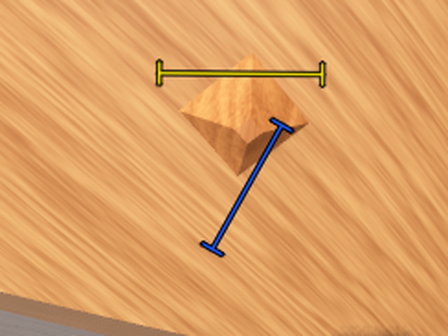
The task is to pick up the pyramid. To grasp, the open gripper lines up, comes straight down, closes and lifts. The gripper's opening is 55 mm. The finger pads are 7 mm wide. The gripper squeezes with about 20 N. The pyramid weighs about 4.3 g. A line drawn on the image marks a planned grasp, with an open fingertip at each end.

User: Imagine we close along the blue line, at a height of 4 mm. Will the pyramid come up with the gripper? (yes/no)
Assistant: no
